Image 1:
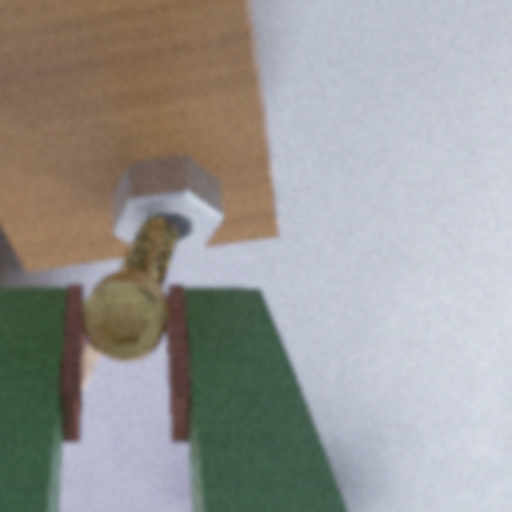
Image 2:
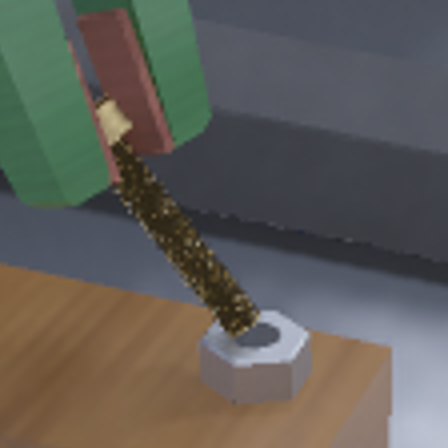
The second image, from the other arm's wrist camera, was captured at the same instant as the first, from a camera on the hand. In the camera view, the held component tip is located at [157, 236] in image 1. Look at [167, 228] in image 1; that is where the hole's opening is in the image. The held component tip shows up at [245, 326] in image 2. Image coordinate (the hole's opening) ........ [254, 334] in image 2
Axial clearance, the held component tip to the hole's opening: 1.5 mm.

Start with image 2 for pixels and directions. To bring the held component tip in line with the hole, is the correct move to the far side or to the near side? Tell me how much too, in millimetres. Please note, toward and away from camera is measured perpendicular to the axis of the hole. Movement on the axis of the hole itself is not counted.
0.8 mm to the far side
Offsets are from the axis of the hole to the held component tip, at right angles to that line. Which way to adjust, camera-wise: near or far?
Far.
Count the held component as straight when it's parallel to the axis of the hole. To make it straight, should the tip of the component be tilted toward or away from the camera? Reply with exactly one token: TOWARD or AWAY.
AWAY
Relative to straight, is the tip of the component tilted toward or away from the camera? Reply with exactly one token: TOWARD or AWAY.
TOWARD
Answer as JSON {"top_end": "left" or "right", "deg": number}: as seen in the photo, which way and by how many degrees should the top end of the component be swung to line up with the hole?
{"top_end": "right", "deg": 36}
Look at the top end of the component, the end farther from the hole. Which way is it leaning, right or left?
Left
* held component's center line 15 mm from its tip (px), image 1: [141, 277]
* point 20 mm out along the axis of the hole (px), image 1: [173, 380]
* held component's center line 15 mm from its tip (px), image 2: [162, 218]
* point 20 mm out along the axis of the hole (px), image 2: [249, 174]
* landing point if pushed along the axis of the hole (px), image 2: [246, 338]
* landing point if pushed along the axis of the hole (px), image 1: [157, 226]
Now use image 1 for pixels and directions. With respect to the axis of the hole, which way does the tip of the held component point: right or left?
right
